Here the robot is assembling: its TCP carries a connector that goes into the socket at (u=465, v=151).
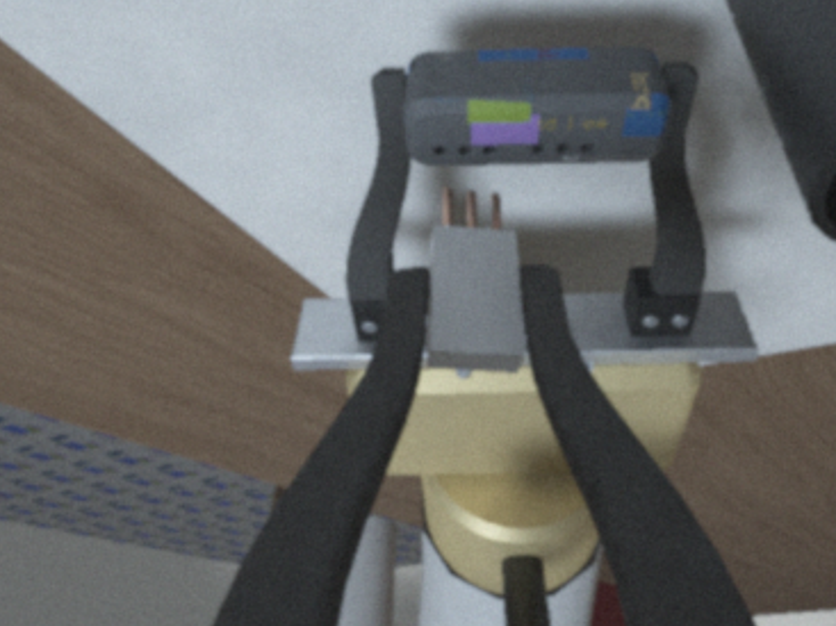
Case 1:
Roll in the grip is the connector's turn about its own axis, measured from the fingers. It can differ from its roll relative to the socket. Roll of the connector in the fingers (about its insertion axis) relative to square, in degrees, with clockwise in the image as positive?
9.6°
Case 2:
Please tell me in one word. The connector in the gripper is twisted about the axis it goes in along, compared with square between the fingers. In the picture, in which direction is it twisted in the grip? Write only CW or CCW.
CW
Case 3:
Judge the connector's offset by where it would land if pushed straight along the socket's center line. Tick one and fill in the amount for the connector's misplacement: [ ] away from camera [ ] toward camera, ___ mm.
Away from camera, 7.1 mm
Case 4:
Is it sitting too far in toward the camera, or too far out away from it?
Too far out away from it
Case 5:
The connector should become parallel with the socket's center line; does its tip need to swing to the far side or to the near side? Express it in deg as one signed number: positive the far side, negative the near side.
0.0
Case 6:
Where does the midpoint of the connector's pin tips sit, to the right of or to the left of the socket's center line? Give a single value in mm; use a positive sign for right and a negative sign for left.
1.3
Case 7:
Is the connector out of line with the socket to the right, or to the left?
right
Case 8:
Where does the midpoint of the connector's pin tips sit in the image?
(471, 192)
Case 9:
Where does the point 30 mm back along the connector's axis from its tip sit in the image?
(474, 318)
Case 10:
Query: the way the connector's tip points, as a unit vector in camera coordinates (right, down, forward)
[-0.01, -0.72, 0.70]
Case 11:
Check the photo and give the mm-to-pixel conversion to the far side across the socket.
3.4
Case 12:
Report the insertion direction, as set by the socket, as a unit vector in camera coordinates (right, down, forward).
[-0.01, -0.72, 0.70]
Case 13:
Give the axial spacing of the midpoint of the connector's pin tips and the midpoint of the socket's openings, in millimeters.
5.3 mm
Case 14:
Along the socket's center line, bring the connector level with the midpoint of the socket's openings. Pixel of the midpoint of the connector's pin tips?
(471, 174)
